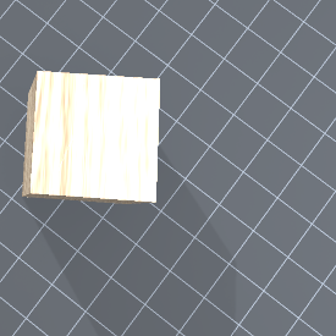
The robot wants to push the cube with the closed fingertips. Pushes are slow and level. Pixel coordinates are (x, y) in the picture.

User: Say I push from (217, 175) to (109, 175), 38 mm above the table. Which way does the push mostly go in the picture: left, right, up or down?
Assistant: left

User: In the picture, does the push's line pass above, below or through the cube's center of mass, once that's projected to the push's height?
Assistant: Below it

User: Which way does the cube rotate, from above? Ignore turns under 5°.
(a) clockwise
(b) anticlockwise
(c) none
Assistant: a
